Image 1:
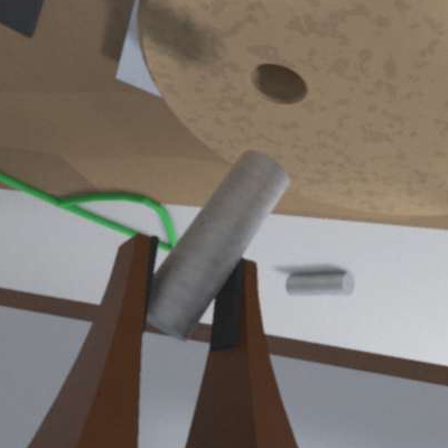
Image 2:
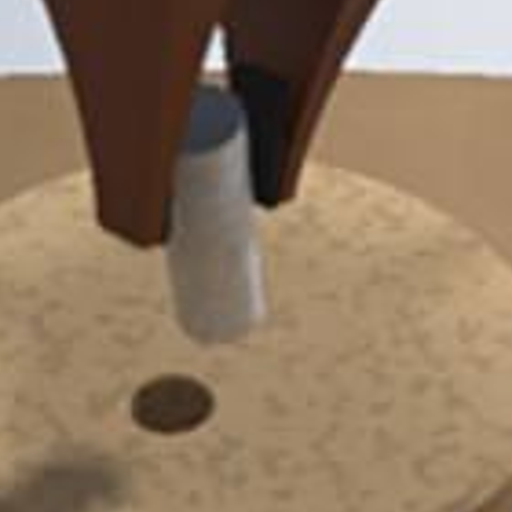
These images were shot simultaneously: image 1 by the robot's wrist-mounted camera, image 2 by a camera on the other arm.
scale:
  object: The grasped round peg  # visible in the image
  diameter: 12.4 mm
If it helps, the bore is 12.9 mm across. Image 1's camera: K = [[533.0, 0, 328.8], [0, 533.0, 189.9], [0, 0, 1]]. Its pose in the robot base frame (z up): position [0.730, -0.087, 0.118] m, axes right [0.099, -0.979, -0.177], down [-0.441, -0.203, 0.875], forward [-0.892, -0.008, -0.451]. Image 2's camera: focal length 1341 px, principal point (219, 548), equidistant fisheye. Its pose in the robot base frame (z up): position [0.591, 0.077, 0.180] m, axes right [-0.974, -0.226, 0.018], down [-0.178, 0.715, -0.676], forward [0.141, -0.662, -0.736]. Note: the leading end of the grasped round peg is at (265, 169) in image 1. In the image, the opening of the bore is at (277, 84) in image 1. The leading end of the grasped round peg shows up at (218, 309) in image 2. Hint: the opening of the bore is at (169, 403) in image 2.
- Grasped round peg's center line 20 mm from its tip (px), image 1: (215, 241)
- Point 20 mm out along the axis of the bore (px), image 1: (256, 159)
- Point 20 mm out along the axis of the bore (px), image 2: (168, 298)
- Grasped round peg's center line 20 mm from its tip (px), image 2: (206, 221)
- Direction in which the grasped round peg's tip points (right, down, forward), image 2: [0.08, 0.44, 0.90]
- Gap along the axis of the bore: 18.1 mm
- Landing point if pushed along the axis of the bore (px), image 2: (216, 404)
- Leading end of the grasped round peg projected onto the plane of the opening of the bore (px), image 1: (283, 104)

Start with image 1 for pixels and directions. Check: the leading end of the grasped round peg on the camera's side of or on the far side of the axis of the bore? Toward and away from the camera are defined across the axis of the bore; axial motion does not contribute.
Far side

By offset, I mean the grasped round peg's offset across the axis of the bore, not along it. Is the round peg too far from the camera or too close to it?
Too far from the camera, by 6.7 mm.

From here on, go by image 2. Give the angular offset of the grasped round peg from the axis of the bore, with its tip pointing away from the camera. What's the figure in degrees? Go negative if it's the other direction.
17

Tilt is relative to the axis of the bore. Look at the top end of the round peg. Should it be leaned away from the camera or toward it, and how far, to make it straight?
Away from the camera, 17 degrees
